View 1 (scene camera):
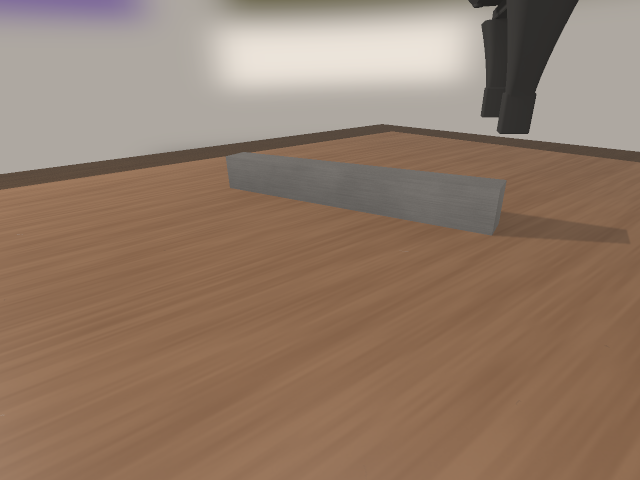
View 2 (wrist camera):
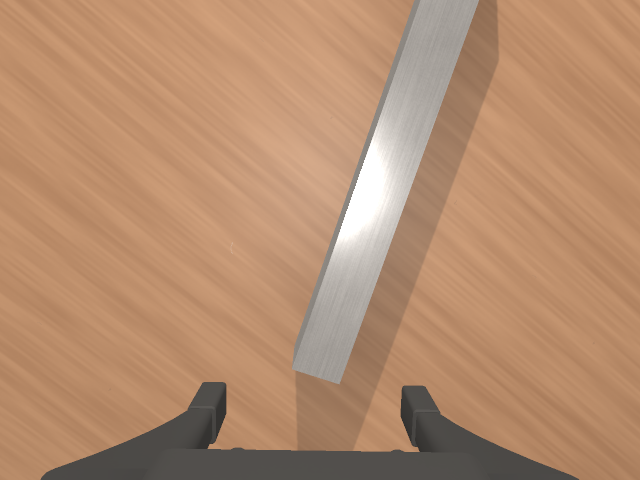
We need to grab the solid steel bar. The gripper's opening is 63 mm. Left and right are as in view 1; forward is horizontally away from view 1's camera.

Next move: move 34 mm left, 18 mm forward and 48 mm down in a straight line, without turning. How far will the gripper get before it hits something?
All the way
